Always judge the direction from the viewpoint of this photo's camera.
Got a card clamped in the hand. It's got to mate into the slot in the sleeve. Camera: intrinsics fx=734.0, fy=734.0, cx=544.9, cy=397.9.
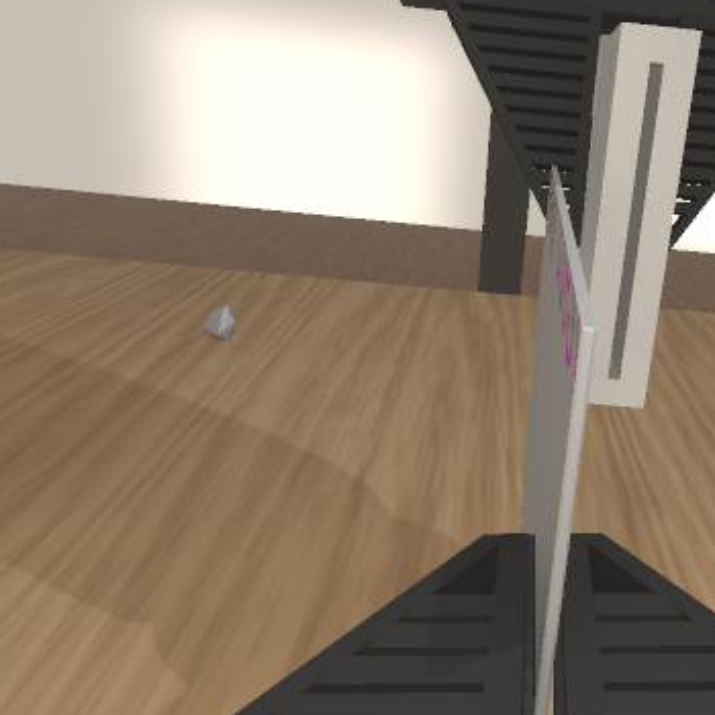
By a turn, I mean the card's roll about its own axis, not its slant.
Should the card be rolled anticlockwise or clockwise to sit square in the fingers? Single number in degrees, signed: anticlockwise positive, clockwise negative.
+6
